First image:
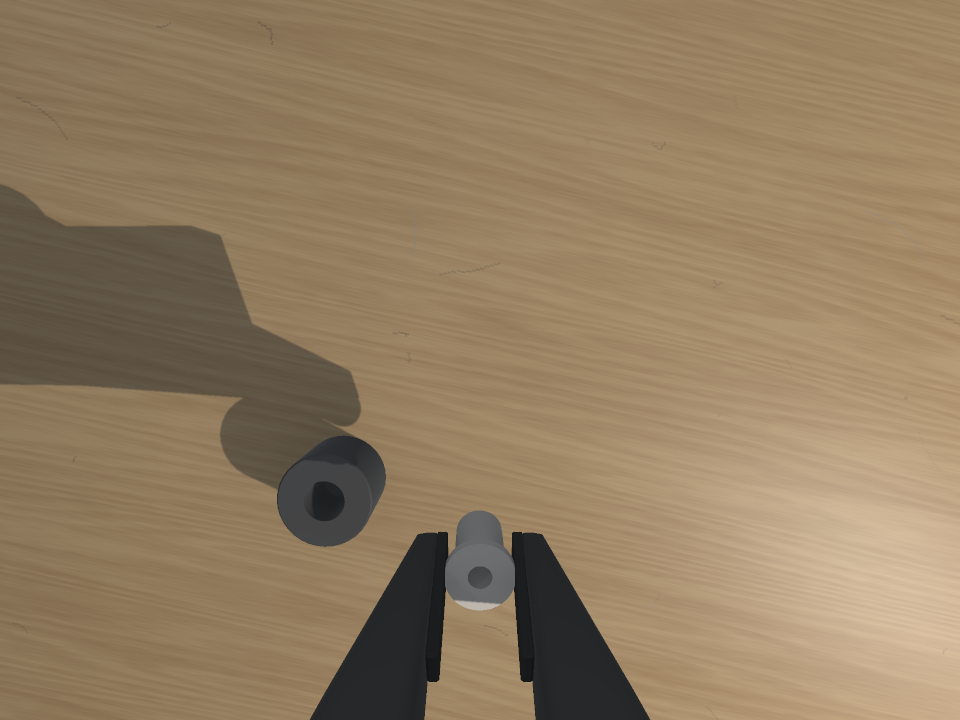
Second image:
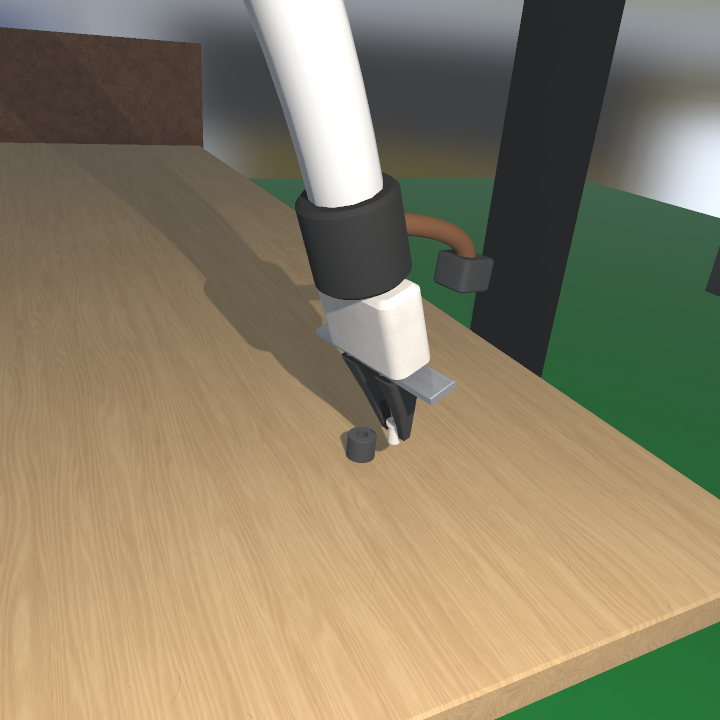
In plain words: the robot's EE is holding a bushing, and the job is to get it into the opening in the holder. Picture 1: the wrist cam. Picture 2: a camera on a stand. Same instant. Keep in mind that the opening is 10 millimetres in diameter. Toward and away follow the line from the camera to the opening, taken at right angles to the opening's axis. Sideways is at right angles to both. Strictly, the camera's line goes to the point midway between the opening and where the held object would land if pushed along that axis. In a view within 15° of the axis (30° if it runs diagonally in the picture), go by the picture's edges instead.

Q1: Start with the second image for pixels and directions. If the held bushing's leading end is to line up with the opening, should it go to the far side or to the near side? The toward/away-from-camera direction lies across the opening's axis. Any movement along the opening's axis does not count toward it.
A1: far side
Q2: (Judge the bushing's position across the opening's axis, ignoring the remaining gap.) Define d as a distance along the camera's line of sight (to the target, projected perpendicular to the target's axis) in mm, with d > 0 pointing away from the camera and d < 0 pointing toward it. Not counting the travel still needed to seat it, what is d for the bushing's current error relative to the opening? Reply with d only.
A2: -28
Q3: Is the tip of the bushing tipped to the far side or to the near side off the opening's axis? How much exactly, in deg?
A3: far side, 3°
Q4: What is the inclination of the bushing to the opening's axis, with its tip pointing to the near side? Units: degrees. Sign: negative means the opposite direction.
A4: -3
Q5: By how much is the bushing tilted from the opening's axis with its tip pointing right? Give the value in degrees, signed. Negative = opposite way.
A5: 3
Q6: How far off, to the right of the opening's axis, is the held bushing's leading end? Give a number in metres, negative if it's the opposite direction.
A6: 0.025
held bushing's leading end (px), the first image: [479, 531]
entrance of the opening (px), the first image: [324, 501]
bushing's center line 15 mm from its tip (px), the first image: [479, 570]
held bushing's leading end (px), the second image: [394, 440]
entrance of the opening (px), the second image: [362, 434]
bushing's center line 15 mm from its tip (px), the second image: [395, 424]
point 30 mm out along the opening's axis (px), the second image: [365, 401]
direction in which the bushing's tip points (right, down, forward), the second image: [-0.02, 0.88, 0.48]
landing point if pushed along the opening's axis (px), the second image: [392, 457]
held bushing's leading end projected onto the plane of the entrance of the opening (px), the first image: [479, 506]
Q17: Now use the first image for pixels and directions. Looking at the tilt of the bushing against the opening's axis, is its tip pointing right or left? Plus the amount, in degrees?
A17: left, 2°
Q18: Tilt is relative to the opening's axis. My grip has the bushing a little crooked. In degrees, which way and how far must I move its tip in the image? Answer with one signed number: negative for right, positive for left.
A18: -2°
